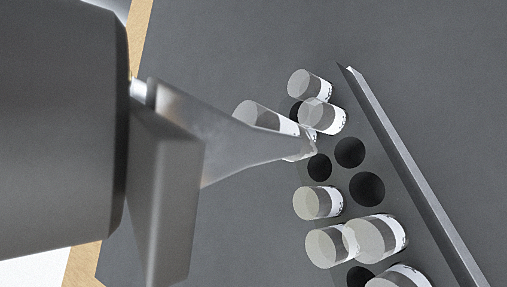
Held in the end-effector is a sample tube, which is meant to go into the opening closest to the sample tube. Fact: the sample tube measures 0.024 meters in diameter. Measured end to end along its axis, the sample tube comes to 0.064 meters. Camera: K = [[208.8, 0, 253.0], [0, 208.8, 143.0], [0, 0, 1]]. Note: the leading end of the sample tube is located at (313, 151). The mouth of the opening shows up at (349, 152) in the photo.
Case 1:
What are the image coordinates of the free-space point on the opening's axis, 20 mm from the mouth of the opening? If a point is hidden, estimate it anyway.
(335, 149)
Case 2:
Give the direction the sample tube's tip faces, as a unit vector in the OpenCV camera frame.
[0.75, 0.26, 0.60]
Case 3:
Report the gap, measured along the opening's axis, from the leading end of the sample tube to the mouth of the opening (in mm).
41.9 mm
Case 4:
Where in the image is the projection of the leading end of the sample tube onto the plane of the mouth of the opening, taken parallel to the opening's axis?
(345, 156)
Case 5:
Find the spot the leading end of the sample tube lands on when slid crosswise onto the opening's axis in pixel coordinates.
(318, 146)
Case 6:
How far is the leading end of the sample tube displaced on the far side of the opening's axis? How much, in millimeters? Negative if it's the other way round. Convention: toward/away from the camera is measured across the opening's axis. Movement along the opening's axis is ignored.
2.6
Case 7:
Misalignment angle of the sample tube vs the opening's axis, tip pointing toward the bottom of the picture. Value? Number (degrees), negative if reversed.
8
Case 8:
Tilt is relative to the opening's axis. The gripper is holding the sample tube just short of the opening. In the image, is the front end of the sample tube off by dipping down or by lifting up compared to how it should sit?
down
